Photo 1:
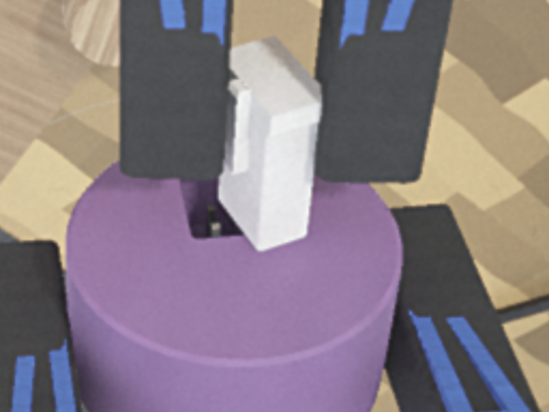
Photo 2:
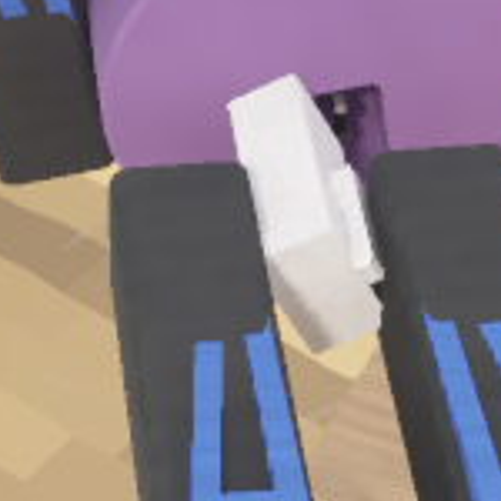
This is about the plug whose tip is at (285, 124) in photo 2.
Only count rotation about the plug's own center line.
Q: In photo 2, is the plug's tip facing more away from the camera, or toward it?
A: away

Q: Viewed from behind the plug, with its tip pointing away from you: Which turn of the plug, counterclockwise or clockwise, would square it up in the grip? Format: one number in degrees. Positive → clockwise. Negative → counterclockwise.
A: 27

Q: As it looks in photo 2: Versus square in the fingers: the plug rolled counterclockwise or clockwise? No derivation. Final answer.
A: counterclockwise
